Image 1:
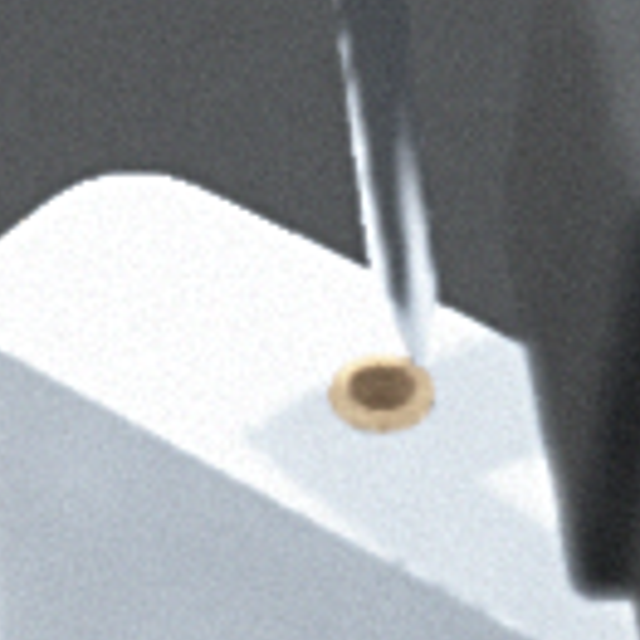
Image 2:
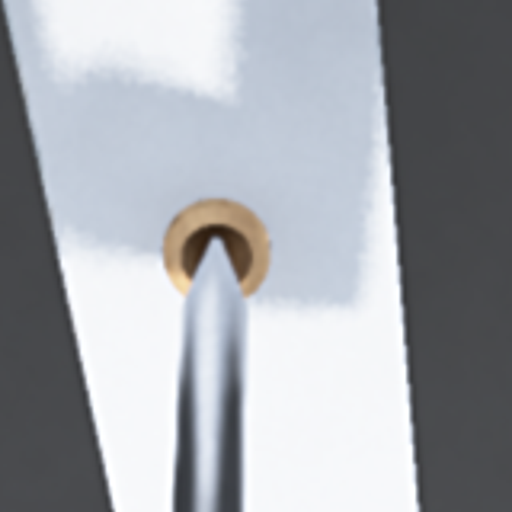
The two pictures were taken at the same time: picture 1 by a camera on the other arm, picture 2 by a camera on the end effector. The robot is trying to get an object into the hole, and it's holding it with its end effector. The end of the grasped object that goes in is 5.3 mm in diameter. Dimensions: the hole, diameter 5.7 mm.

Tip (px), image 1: (418, 364)
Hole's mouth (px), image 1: (381, 386)
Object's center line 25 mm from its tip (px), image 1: (381, 88)
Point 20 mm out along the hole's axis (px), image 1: (386, 194)
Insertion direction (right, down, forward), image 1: [0.05, 0.79, 0.61]
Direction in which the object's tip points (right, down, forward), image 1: [0.17, 0.87, 0.47]
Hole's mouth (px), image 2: (216, 258)
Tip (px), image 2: (216, 242)
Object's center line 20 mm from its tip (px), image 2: (210, 437)
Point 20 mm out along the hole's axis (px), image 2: (215, 400)
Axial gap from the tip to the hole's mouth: 5.0 mm
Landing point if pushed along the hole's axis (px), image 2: (216, 209)
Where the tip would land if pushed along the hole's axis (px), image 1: (417, 411)
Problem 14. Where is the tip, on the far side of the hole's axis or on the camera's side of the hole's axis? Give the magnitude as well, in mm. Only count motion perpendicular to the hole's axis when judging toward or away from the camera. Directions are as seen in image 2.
Camera's side, 4.0 mm
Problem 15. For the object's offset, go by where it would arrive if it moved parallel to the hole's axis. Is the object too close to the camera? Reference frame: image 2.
Yes.
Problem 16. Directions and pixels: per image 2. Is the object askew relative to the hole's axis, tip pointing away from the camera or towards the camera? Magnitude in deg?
Towards, 11.7°
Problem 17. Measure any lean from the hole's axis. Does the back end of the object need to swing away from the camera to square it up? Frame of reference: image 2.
No
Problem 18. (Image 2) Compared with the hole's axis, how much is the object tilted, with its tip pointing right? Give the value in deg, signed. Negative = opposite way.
0.7
